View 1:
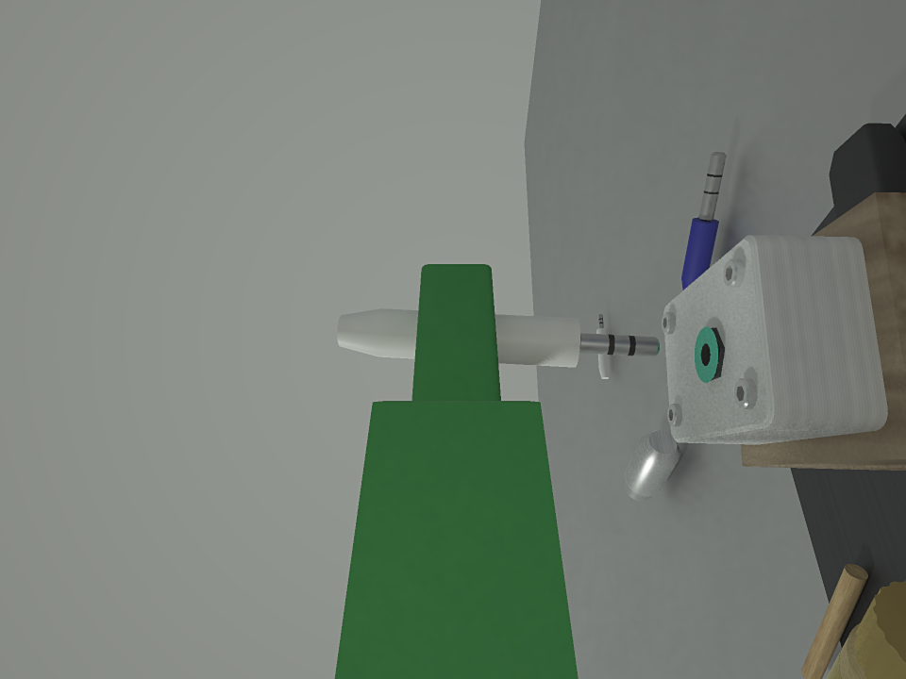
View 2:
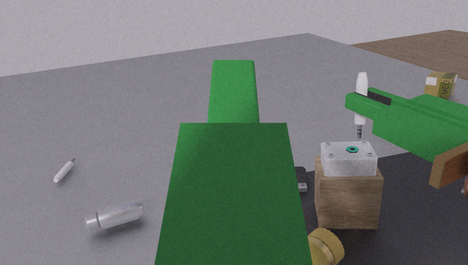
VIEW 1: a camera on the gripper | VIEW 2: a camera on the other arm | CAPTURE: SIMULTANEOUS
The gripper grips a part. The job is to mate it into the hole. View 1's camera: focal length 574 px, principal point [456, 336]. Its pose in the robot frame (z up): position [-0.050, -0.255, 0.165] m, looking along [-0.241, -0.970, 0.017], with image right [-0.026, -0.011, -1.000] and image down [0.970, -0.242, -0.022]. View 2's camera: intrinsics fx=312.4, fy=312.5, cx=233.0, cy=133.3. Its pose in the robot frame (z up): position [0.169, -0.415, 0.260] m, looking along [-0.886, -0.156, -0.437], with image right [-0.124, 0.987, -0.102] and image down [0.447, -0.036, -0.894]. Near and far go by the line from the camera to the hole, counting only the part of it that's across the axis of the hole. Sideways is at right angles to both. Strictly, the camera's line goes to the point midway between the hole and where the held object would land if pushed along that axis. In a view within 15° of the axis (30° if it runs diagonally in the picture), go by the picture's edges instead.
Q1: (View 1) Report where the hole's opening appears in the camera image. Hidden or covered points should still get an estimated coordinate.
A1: [705, 354]
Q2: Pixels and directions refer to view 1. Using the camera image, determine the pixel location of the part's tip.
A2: [657, 347]
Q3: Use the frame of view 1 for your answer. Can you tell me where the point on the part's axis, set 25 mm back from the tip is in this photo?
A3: [512, 339]
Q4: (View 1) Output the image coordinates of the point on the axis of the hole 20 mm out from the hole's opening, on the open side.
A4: [594, 352]
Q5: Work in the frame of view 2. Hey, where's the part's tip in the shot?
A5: [359, 138]
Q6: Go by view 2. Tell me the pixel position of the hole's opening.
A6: [352, 149]
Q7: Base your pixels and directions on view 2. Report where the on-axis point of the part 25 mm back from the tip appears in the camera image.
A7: [360, 110]
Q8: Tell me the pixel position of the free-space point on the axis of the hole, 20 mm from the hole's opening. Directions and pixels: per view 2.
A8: [353, 127]
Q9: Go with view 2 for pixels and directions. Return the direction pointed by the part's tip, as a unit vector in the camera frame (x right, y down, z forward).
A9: [0.11, 0.91, 0.40]
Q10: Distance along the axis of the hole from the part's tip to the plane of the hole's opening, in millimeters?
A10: 10.2 mm
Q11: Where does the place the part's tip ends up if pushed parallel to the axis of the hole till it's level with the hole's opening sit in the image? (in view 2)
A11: [358, 148]
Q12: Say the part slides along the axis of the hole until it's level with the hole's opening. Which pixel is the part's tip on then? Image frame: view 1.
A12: [716, 348]
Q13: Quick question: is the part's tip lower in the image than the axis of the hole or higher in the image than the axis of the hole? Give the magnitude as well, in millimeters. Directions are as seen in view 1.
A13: 1.2 mm higher
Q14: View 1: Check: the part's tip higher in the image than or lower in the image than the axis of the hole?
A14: higher
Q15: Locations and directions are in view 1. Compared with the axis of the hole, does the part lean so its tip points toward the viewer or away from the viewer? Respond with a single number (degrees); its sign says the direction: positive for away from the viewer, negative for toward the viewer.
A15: -1
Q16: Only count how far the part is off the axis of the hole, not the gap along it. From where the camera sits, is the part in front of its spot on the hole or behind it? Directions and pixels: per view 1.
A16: in front
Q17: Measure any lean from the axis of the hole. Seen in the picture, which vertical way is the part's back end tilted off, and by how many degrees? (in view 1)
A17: Up, 2°
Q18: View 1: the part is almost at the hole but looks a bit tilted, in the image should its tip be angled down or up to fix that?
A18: its tip should be angled up.
